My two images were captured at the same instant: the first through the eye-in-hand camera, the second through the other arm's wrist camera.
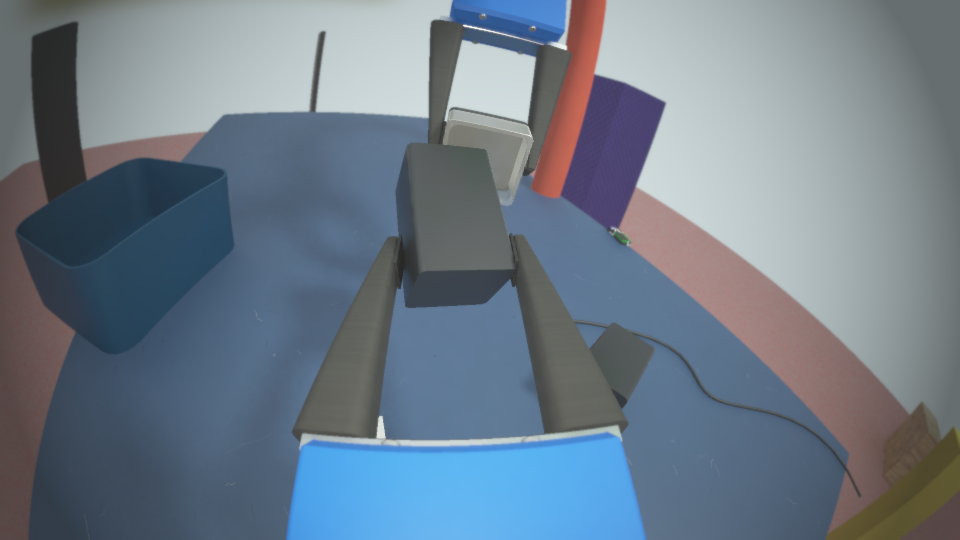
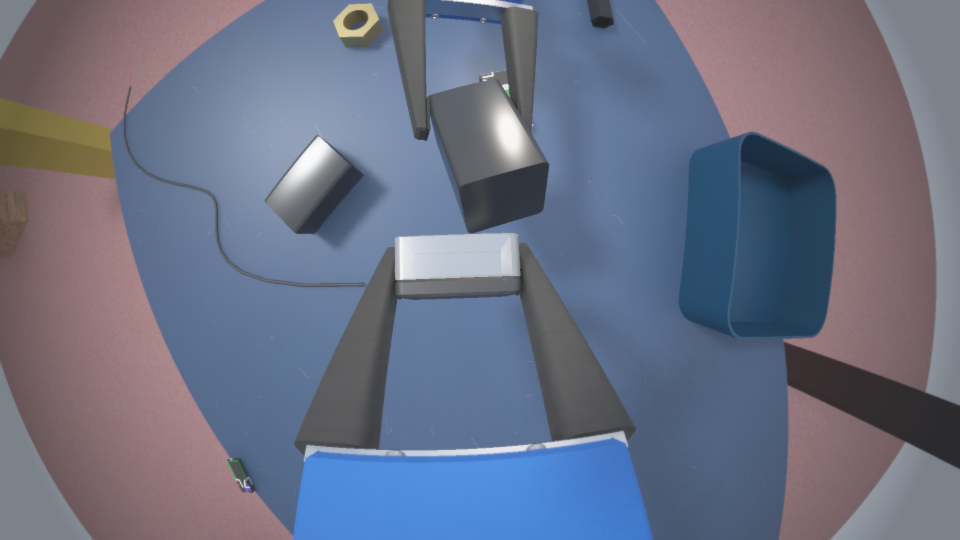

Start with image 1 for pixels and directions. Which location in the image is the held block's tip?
(439, 172)
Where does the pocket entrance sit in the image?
(481, 165)
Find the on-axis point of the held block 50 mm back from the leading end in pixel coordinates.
(452, 256)
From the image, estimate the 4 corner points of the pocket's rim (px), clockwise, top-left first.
(451, 123), (529, 139), (508, 203), (437, 190)
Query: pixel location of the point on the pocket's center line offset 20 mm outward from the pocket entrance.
(482, 182)
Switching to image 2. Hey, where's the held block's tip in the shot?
(505, 200)
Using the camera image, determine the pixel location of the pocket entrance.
(456, 245)
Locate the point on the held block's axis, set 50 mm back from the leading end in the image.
(475, 132)
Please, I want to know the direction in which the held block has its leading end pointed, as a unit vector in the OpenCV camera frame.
[0.30, 0.86, -0.41]
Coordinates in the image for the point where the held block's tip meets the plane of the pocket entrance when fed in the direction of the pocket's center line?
(508, 243)
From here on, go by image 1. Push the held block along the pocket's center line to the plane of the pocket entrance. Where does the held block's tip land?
(442, 155)
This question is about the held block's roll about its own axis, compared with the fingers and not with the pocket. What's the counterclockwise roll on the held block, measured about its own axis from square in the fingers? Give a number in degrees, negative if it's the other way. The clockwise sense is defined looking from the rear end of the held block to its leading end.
-16.6
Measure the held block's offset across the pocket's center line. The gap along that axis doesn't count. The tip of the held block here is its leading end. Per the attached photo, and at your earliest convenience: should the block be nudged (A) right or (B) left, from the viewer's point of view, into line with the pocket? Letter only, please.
A
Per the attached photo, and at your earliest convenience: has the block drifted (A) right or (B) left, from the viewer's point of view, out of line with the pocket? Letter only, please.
B
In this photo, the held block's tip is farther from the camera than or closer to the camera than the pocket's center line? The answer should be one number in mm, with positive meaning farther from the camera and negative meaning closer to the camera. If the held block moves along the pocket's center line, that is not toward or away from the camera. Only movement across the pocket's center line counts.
-5
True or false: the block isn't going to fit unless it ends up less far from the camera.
False
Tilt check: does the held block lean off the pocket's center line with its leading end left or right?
Left
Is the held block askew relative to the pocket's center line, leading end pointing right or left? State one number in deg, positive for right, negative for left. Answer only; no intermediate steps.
-11.1
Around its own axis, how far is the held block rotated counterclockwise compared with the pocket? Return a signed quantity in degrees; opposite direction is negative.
-4.6
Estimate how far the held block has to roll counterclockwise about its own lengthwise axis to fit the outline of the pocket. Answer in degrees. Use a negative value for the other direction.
4.6
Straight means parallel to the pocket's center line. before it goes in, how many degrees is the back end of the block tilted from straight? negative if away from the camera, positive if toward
-21.9°
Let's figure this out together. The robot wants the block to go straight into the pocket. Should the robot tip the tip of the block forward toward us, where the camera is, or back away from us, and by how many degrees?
Back away from us, 21.9 degrees.
